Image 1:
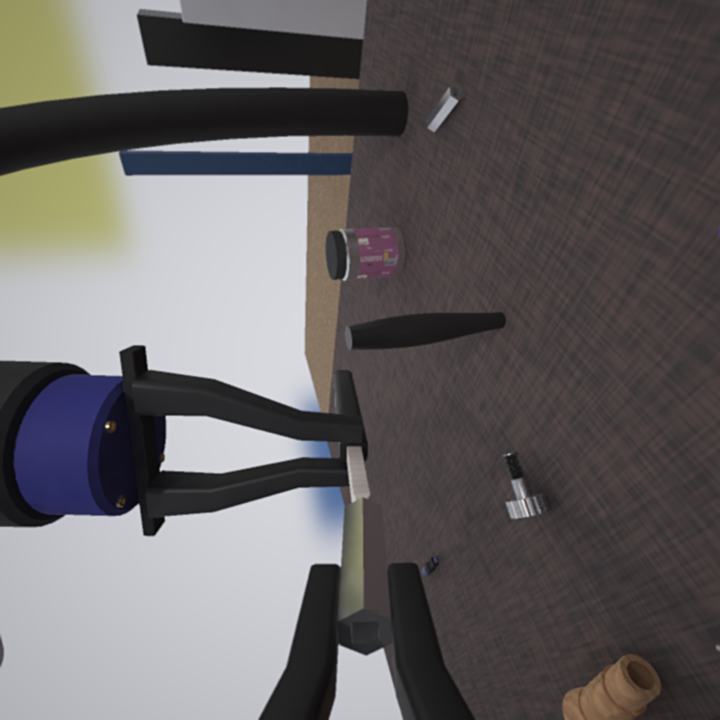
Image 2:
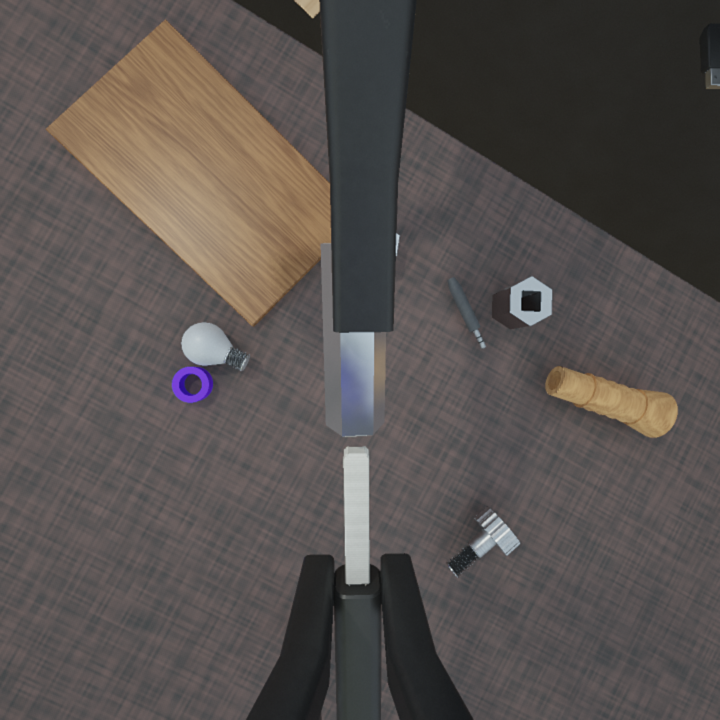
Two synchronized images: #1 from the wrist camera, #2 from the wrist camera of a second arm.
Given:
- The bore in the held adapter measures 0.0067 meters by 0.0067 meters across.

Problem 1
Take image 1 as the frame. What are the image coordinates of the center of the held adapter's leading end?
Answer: (363, 515)
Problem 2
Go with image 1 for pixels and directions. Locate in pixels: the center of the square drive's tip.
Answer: (361, 503)
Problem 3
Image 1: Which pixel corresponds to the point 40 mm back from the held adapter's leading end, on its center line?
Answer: (364, 617)
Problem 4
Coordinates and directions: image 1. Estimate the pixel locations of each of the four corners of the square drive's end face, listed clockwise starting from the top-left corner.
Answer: (354, 497), (369, 496), (368, 509), (354, 509)
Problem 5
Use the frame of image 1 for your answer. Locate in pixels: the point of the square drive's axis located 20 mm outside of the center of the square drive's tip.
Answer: (367, 542)
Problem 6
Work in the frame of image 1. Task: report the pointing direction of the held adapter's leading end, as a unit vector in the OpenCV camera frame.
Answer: [0.00, -0.28, 0.96]
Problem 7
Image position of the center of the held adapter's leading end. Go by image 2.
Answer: (355, 424)
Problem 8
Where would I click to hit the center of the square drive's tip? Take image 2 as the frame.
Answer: (356, 450)
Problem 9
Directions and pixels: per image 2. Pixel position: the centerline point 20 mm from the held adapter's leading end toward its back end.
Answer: (354, 348)
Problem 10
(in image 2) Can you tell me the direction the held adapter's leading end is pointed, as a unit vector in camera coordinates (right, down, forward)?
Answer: [0.00, 0.96, 0.29]
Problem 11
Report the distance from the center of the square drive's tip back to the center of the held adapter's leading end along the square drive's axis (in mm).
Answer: 6.9 mm
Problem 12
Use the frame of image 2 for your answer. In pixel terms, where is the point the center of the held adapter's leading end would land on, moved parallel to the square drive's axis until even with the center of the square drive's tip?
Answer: (355, 450)
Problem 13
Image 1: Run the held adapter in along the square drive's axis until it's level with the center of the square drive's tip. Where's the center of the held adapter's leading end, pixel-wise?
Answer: (361, 502)
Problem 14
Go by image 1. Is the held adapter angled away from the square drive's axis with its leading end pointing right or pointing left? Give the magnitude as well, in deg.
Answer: right, 5°
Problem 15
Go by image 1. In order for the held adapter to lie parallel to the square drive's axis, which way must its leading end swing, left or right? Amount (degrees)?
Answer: left, 5°
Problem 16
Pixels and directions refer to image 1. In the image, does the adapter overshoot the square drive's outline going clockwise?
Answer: No.
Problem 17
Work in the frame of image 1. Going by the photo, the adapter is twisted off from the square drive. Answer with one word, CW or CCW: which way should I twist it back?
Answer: CW
